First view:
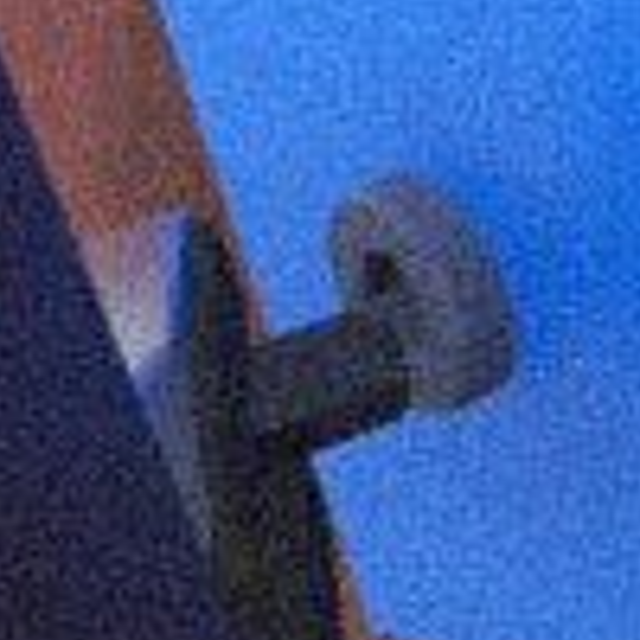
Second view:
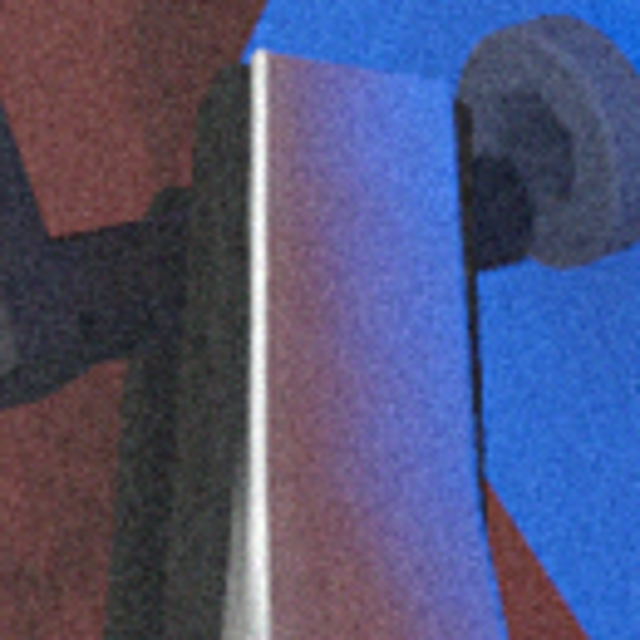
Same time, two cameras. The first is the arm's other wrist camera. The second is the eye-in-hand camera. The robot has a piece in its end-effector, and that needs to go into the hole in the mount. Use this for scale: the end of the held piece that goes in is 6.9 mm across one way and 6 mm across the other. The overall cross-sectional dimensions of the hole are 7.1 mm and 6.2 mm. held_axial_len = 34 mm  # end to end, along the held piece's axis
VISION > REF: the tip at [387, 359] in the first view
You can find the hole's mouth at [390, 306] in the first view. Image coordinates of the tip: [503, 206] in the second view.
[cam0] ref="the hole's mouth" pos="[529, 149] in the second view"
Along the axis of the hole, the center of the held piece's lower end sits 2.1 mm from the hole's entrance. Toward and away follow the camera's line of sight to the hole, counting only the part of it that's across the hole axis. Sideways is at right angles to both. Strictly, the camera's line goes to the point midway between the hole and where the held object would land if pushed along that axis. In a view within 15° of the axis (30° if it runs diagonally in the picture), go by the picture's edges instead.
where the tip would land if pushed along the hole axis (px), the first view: [417, 344]
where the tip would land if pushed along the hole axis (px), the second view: [531, 196]
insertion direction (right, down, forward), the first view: [0.85, -0.29, 0.45]
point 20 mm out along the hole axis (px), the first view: [97, 447]
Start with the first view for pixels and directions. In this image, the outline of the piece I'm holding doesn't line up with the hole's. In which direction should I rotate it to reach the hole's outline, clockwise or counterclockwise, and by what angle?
Counterclockwise, 8°.
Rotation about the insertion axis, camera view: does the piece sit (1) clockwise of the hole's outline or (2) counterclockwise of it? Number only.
1
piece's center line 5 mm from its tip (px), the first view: [310, 388]
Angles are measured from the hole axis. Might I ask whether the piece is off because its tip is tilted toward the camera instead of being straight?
Yes
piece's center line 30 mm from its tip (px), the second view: [27, 310]
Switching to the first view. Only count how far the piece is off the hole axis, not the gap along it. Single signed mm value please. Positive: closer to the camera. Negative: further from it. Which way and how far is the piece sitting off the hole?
1.0
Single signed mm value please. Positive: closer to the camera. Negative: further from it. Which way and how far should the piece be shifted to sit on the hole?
-1.0
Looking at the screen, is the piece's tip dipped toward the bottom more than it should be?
Yes
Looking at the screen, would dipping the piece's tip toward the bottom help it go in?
No
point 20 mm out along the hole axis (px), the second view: [241, 250]
